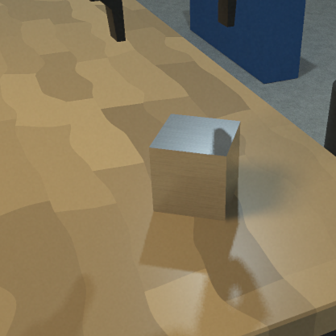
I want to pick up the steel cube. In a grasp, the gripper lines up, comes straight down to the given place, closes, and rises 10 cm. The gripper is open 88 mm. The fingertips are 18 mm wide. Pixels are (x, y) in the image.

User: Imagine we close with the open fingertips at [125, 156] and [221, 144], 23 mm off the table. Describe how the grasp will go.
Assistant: It slips out as the fingers close.
